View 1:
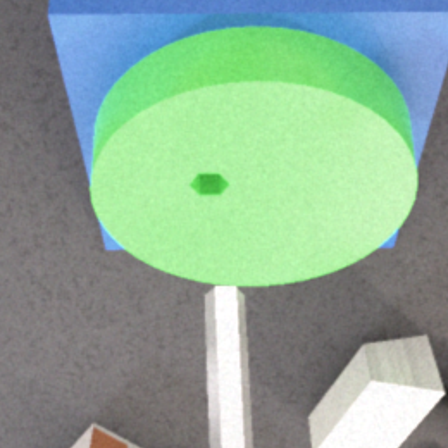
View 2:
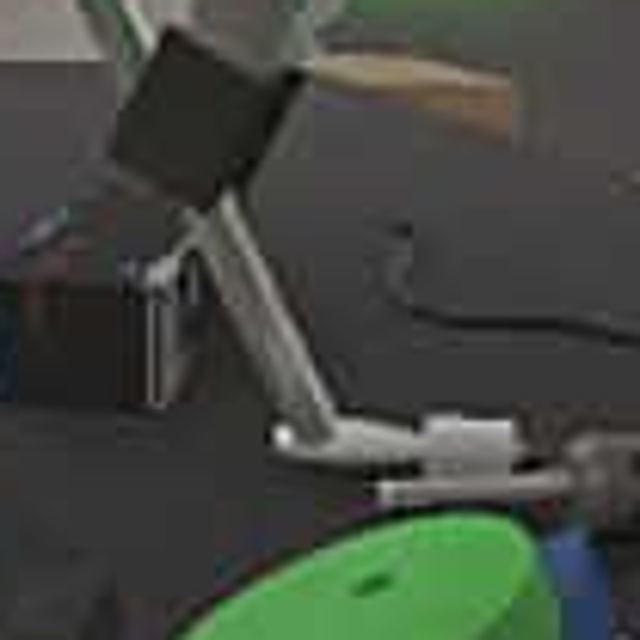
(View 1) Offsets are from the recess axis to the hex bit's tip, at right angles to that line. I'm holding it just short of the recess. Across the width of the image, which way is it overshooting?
To the right.
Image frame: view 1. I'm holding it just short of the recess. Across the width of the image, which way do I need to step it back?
To the left.
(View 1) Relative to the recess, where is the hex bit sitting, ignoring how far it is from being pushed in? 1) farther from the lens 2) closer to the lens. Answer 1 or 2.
2
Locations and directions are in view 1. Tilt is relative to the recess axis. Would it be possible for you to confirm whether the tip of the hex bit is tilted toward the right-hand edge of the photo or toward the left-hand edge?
It is tilted toward the left-hand edge.
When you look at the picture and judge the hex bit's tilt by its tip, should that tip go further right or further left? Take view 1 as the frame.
The tip should go further right.
